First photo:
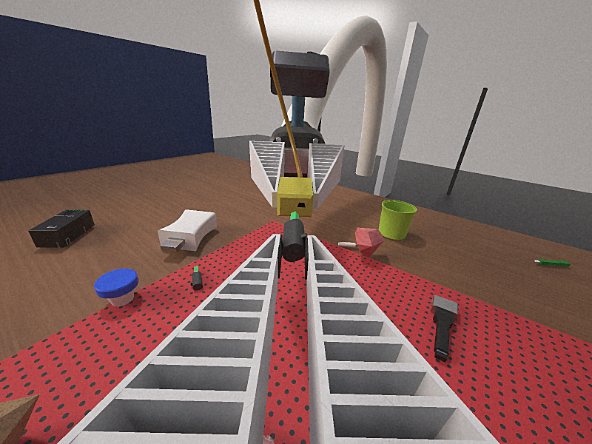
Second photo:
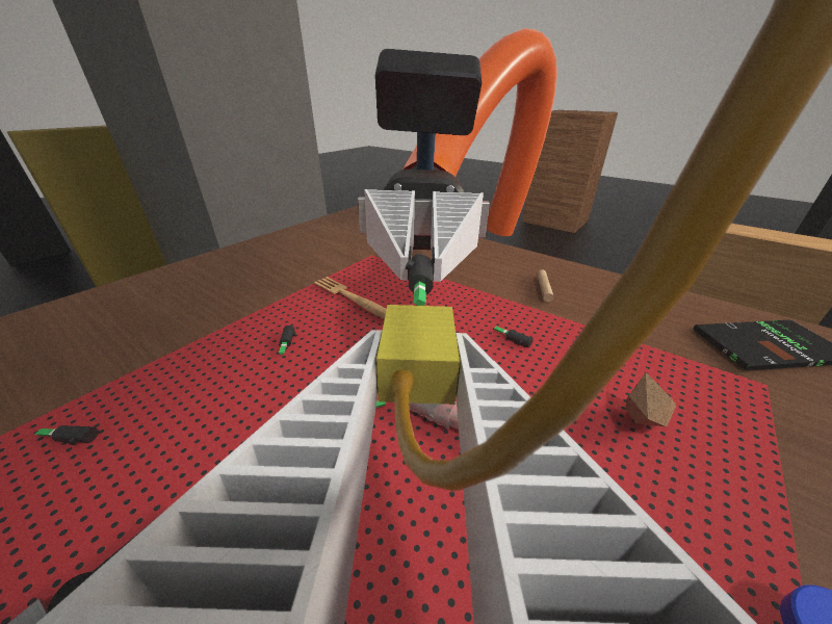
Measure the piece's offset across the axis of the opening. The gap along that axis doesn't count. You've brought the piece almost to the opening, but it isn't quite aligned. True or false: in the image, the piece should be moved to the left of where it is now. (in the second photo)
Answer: True
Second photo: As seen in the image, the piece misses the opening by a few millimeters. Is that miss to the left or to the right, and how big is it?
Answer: To the right, 4.1 mm
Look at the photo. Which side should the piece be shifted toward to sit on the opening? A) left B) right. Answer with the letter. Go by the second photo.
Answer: A
